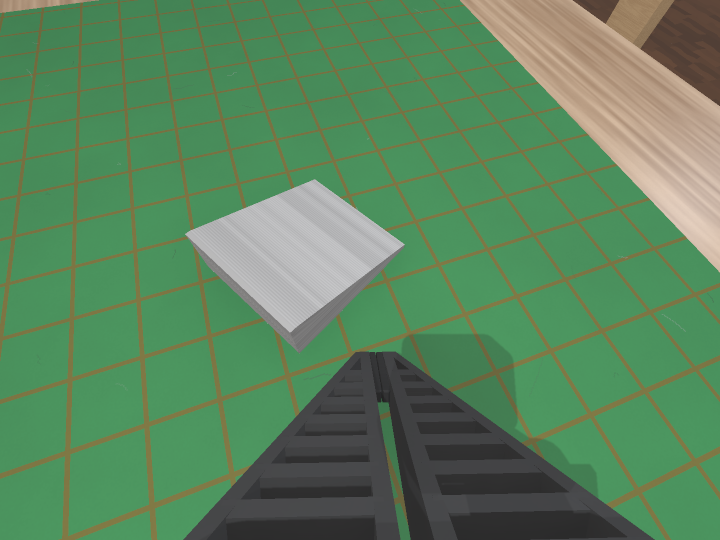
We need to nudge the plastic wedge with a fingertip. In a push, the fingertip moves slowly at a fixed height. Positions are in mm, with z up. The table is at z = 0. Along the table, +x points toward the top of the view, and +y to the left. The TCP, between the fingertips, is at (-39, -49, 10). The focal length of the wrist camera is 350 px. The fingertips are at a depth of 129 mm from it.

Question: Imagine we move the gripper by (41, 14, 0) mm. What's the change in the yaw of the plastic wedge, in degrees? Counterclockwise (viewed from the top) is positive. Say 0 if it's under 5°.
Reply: 16
